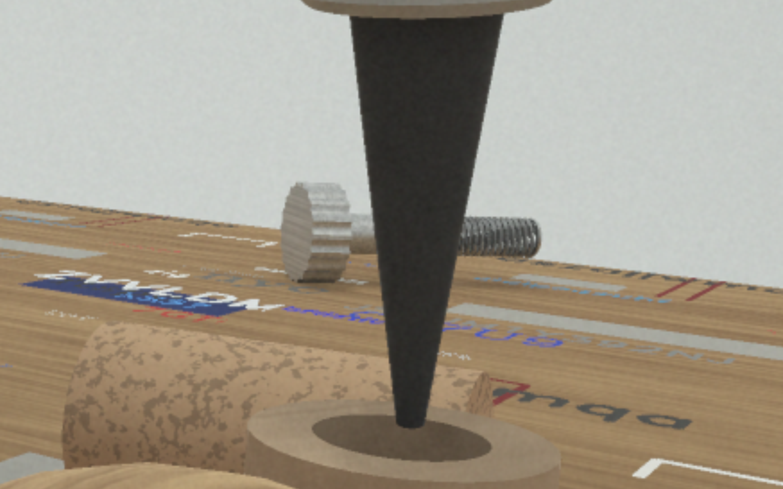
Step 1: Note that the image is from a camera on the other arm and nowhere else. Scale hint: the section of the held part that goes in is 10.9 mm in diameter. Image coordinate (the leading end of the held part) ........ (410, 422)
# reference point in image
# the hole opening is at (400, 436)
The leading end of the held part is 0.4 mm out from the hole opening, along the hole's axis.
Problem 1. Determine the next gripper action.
Tilt the held part's top 3° right and 10° farther from the camera, pivoting on its lower end. Shift the held part 3.3 mm closer to the camera. Then slide it straight in.
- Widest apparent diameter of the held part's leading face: 29 px
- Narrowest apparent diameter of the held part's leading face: 11 px
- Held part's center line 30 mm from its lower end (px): (424, 41)
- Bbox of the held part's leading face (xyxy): [396, 417, 424, 428]
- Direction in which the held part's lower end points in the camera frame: [0.05, 0.94, 0.33]
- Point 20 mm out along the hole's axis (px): (423, 176)
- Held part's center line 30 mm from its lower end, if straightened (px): (445, 36)
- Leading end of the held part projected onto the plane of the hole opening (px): (409, 427)
